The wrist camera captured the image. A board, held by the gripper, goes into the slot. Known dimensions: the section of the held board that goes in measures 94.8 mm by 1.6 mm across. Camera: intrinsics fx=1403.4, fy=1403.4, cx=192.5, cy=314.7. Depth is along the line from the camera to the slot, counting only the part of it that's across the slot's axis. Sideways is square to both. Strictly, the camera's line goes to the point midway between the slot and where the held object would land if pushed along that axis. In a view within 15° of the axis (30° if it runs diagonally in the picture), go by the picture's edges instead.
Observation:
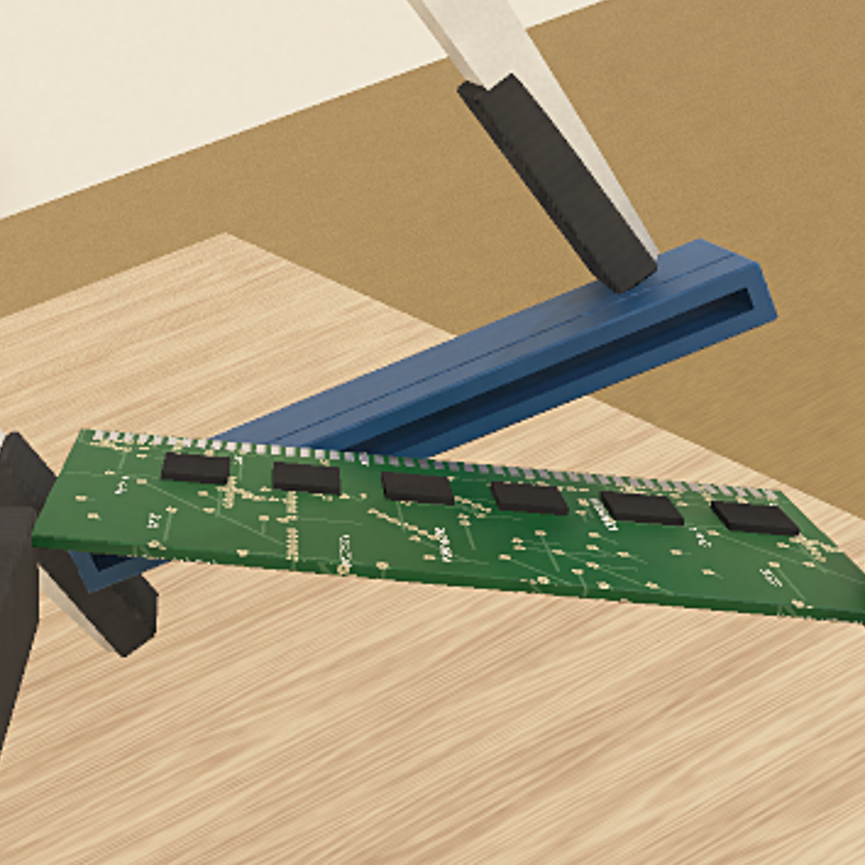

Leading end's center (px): (425,464)
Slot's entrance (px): (413,433)
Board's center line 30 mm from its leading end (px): (451,547)
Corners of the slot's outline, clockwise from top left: (94,549), (740,289), (748,311), (103,569)
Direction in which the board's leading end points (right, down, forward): [0.06, -0.22, 0.97]
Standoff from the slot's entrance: 2.1 mm
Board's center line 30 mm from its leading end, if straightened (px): (461,541)
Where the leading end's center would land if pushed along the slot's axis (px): (423,459)

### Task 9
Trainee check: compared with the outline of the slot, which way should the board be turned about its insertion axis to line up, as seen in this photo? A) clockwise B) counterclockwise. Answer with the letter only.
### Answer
B

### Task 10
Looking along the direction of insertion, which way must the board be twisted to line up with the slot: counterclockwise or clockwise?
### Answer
counterclockwise

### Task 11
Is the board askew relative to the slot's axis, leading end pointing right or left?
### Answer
Right

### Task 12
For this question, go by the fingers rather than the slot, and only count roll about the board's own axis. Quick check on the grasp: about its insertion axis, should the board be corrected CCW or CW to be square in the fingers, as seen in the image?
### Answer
CCW

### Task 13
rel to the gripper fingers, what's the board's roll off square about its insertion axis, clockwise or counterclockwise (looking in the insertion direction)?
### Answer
clockwise

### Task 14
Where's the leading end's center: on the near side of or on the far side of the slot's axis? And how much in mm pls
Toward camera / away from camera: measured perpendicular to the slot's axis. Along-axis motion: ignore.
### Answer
Far side, 4.1 mm

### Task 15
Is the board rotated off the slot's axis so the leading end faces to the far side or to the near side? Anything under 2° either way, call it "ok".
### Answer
ok
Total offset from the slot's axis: 4.1 mm
